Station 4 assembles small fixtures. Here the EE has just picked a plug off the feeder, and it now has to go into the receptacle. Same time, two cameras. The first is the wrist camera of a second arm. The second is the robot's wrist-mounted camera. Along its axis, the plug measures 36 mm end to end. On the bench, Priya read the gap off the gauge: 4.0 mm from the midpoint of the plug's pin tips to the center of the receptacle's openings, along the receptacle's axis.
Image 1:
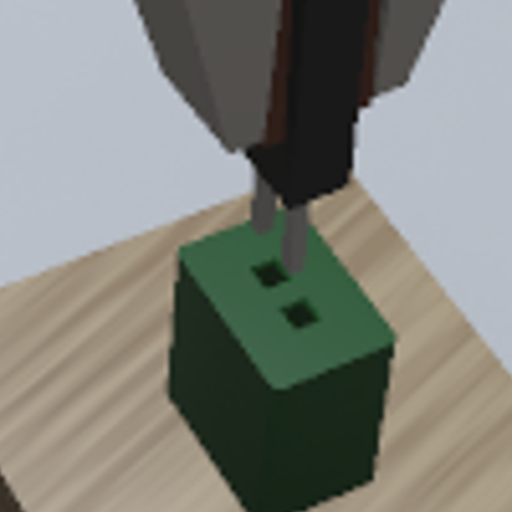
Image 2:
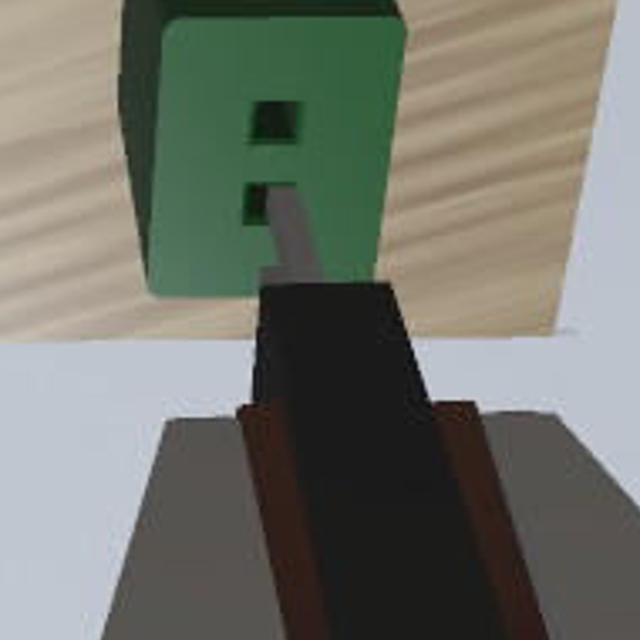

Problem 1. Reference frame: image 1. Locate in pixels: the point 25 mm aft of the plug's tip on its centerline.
(293, 41)
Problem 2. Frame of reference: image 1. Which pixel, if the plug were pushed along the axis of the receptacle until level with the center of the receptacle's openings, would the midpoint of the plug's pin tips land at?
(273, 276)
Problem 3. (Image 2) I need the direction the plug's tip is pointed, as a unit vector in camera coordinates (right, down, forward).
[-0.01, -0.57, 0.82]
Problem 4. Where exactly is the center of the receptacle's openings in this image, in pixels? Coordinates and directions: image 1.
(285, 293)
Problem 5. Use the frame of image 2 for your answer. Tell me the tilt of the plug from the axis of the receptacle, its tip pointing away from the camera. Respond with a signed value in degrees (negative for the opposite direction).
-1
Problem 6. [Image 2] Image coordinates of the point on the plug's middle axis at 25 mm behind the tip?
(367, 568)
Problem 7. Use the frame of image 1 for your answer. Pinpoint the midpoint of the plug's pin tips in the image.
(277, 246)
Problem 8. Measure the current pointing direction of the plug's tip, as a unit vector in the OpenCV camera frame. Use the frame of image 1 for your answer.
[-0.02, 0.76, 0.65]
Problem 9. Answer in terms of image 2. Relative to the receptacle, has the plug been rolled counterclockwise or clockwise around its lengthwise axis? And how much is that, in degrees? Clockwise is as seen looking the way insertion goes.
counterclockwise, 1 degree
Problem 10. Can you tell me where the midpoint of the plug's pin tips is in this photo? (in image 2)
(277, 238)
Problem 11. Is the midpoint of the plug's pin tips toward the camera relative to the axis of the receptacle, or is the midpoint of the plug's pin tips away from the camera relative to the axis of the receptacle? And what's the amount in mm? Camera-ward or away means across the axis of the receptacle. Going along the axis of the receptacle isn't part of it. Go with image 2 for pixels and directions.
away, 2 mm
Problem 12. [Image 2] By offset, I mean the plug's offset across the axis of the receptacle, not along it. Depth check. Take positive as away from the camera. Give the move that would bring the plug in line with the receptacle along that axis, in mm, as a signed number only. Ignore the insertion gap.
-2
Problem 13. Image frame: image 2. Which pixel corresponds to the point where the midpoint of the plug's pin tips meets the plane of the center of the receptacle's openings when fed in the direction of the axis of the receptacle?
(267, 197)
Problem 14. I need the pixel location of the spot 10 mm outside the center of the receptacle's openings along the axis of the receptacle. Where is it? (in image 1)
(294, 217)
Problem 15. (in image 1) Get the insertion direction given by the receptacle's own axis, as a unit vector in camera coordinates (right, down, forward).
[-0.04, 0.75, 0.66]
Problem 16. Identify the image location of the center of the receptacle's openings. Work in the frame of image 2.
(272, 163)
